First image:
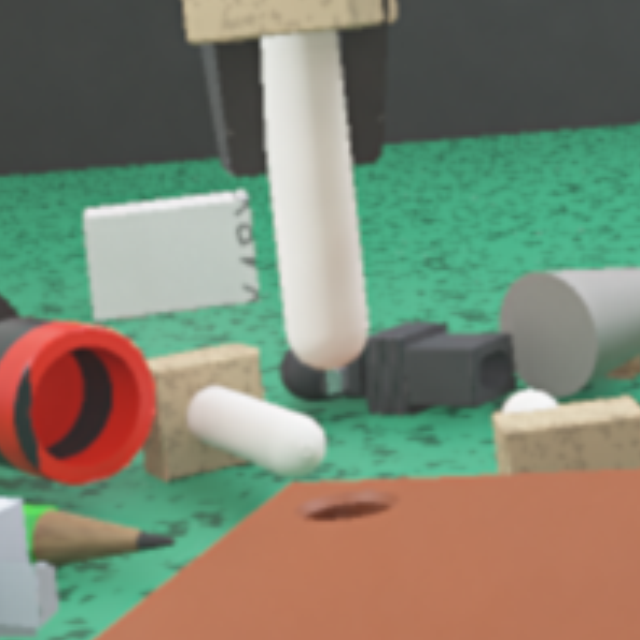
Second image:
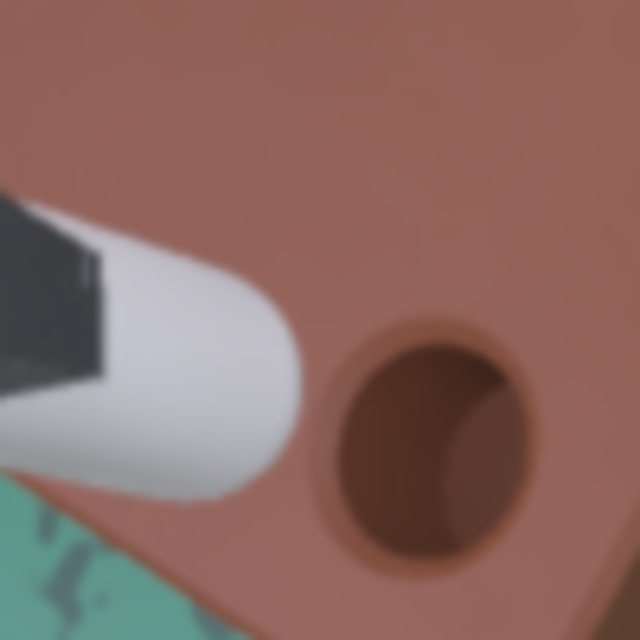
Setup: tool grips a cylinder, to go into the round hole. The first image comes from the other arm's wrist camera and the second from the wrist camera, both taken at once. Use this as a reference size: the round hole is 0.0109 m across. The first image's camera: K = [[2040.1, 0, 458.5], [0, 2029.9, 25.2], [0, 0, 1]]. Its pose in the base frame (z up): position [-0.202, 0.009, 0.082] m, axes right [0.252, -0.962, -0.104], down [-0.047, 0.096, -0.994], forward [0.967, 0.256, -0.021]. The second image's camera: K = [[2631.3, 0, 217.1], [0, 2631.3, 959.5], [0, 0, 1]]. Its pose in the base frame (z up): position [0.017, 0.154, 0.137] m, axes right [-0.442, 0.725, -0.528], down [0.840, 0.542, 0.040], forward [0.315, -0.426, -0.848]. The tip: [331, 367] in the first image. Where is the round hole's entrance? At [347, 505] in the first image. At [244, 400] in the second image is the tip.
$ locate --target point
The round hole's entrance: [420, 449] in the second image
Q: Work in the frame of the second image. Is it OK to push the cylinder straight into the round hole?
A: Yes. It's lined up and straight, so slide it straight in.
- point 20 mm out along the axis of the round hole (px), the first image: [330, 344]
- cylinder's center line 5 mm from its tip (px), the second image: [184, 384]
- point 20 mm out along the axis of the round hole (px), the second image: [207, 391]
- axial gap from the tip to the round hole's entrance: 17.1 mm
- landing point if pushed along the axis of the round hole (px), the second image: [423, 448]
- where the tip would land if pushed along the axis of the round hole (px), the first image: [346, 505]
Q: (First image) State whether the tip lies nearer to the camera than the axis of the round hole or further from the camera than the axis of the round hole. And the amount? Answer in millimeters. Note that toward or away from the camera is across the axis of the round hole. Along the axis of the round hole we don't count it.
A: nearer, 0.1 mm
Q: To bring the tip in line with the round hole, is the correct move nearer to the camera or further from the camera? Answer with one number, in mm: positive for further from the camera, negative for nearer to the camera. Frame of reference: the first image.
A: 0.1
